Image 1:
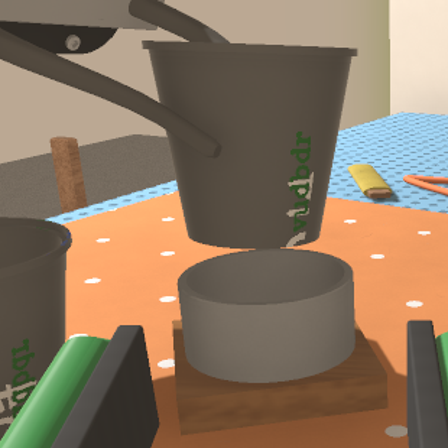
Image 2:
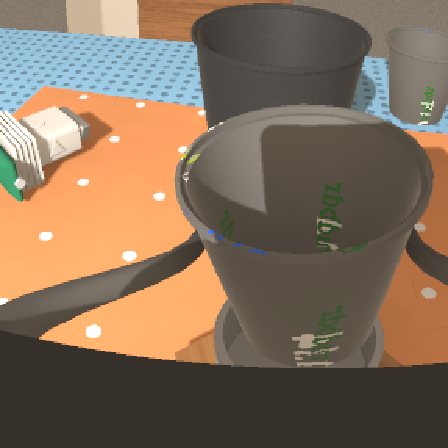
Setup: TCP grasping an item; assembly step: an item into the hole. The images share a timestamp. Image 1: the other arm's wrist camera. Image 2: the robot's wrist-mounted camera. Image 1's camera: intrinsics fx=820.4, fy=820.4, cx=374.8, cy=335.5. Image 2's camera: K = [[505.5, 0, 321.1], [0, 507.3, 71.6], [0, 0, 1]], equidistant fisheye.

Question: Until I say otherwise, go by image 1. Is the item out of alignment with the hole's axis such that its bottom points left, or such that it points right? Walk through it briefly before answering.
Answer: Bottom at [254, 234]
50 mm back along its center line: [251, 50]
If it were straight, that would be at [240, 51]
The difference has a component of 11.4 px right
At about 3.8 px/mm, that's 11.4 / 3.8 = 3.0 mm
Its top leans asin(3.0 / 50) = 3° that way, so its bottom points left
Final answer: Left
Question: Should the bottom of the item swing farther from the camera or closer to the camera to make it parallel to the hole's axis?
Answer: Farther
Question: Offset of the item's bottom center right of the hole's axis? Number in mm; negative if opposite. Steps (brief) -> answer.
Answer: Bottom at [254, 234], hole at [266, 274]
Gap along the axis ≈ 12.1 mm
Pushed straight in, it lands at [257, 274]
Its miss has a component of 8.7 px left
Scale that way ≈ 3.44 px/mm
Offset = 8.7 / 3.44 = 2.5 mm
Final answer: -2.5
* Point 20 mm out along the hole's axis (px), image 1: [261, 207]
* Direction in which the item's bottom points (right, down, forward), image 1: [-0.03, 0.95, 0.32]
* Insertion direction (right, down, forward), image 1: [0.02, 0.92, 0.40]
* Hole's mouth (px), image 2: [299, 331]
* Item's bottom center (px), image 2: [307, 313]
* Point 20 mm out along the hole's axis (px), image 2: [304, 289]
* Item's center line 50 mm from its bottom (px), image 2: [303, 170]
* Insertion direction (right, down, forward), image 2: [-0.09, 0.90, 0.42]
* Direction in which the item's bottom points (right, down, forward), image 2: [0.00, 0.91, 0.41]
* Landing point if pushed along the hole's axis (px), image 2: [304, 337]
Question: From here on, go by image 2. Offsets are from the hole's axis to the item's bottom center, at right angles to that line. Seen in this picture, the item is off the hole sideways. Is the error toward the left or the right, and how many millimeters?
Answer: Toward the right, 1.6 mm
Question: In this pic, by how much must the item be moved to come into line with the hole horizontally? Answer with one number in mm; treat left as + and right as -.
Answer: +1.6 mm
